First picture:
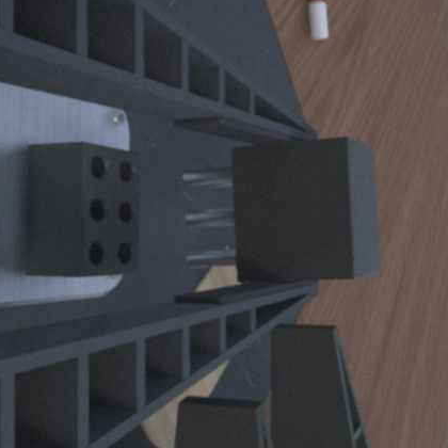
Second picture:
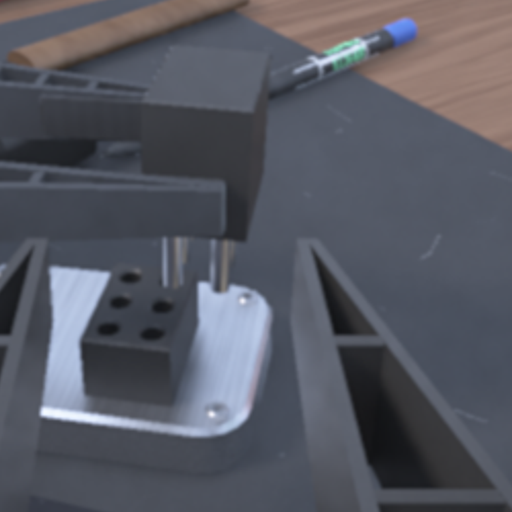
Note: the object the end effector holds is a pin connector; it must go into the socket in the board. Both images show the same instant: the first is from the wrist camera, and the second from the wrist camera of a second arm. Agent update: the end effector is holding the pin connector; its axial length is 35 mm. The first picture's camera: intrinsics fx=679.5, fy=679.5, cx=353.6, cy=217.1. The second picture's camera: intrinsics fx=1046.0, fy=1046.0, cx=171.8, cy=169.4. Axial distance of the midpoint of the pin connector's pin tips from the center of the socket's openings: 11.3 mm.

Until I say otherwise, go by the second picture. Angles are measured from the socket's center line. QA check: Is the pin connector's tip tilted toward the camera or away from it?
The tip is tilted 2.2° toward the camera.

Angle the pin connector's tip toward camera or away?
away

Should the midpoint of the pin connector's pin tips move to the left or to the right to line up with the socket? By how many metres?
0.011 m left

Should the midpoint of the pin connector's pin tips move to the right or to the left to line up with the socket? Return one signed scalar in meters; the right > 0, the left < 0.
-0.011

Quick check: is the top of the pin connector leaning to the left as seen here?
No.

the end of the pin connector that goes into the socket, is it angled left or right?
left

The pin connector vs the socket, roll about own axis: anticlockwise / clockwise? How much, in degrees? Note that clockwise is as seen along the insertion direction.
1.8° anticlockwise

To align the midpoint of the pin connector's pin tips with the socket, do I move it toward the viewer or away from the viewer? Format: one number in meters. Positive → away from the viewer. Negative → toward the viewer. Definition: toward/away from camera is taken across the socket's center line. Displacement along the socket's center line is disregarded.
+0.004

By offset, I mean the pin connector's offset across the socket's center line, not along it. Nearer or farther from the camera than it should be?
nearer

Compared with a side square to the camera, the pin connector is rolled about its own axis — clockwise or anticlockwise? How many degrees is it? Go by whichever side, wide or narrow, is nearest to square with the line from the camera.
8.2° clockwise
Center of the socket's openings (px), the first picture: (113, 211)
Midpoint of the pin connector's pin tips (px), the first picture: (199, 218)
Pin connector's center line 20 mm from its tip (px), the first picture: (291, 212)
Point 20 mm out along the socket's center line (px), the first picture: (205, 210)
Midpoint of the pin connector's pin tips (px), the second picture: (203, 261)
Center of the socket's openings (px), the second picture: (140, 302)
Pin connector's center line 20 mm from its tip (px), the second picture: (207, 158)
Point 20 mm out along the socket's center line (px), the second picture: (135, 209)
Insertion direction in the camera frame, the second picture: [0.03, 0.87, 0.49]
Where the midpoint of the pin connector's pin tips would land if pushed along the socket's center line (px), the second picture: (204, 313)
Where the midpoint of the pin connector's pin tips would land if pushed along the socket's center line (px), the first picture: (152, 219)

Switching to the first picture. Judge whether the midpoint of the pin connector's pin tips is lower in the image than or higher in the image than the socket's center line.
Lower
